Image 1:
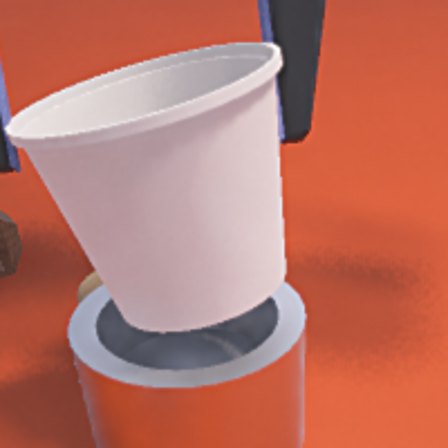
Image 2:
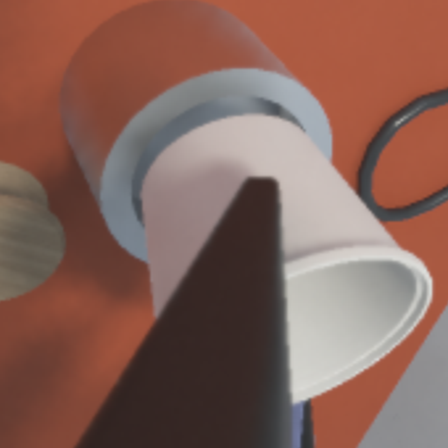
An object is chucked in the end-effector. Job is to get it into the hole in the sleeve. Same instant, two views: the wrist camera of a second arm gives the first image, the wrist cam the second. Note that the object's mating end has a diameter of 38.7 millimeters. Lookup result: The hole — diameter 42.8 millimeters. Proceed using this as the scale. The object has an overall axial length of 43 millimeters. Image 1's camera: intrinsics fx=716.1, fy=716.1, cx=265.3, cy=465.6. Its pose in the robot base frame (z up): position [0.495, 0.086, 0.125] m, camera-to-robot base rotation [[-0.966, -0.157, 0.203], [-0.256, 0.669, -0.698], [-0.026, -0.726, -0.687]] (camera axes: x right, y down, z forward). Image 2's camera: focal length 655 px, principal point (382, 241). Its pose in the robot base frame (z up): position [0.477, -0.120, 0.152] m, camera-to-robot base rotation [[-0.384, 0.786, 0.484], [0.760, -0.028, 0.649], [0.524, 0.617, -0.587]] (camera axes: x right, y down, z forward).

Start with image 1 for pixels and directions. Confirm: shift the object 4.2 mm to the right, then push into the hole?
No. That move goes the wrong way. Swing the object's back end 11° to the right and 5° toward the viewer, pivoting on its leading end. Shift the object 4.2 mm to the left. Then slide it straight in.
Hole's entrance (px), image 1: (187, 316)
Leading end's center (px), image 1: (202, 287)
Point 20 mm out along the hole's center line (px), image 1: (178, 235)
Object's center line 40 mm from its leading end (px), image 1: (146, 100)
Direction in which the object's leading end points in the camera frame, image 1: [0.22, 0.75, 0.62]
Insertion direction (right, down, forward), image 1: [0.03, 0.73, 0.69]
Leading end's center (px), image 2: (232, 182)
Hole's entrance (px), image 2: (226, 179)
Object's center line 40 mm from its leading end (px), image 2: (299, 335)
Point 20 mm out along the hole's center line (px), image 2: (263, 232)
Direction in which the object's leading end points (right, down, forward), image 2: [-0.42, -0.76, 0.48]
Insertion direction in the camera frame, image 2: [-0.52, -0.62, 0.59]
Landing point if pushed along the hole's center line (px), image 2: (221, 165)
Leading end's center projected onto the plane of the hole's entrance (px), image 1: (205, 312)
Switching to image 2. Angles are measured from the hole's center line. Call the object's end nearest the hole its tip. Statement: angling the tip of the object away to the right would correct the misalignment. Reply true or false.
false
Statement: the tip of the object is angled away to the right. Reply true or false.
true
